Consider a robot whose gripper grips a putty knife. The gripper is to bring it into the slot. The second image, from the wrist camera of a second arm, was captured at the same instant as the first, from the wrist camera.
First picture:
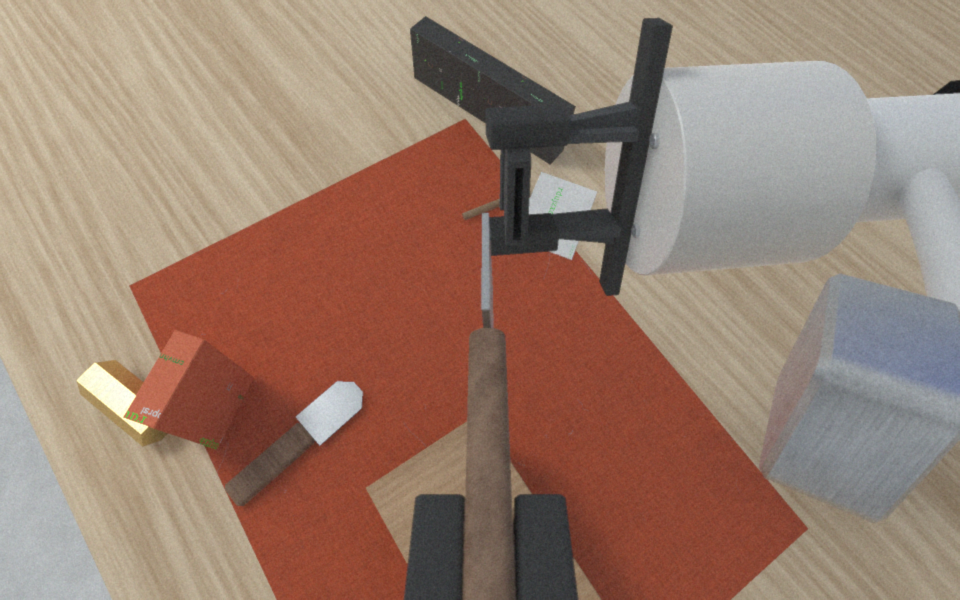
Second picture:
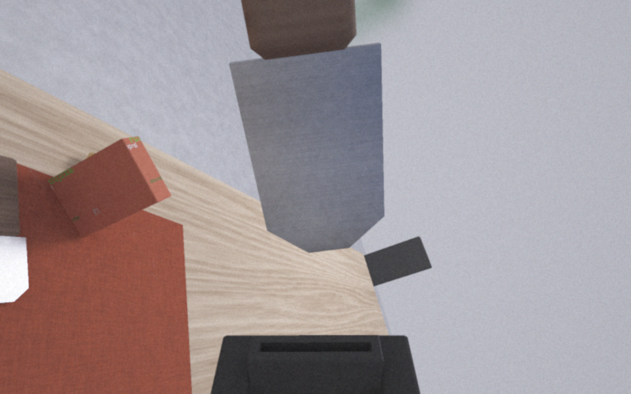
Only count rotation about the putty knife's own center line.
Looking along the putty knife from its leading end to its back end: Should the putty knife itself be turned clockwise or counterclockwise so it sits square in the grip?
counterclockwise
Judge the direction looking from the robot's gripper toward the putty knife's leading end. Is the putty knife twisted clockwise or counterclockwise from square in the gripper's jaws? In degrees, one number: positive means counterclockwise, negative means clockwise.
2.4
